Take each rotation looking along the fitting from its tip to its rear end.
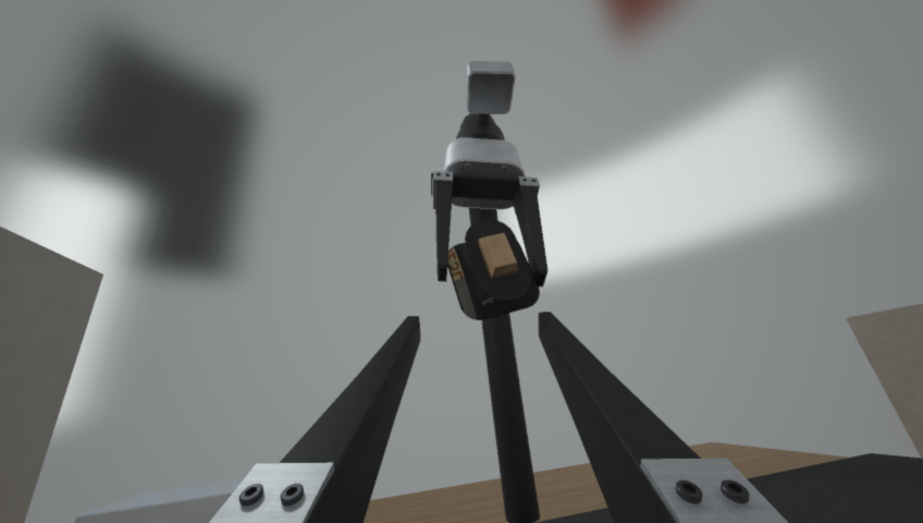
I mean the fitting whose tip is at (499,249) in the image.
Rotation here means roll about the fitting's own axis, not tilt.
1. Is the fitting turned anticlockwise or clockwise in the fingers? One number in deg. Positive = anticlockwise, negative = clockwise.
18.4
